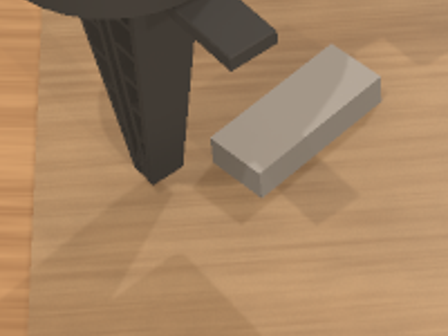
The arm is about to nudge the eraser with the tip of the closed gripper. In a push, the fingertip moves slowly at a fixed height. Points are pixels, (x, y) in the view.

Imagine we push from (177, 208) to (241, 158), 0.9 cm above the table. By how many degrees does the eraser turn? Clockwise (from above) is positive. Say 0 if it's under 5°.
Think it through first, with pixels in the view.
In the view, it goes mostly right.
The center of mass is at (297, 119). Projected to the push's height, it's at (297, 114).
The push's line passes through the center of mass.
Pushing right, through the center of mass, slides it with almost no turn.
Answer: 0
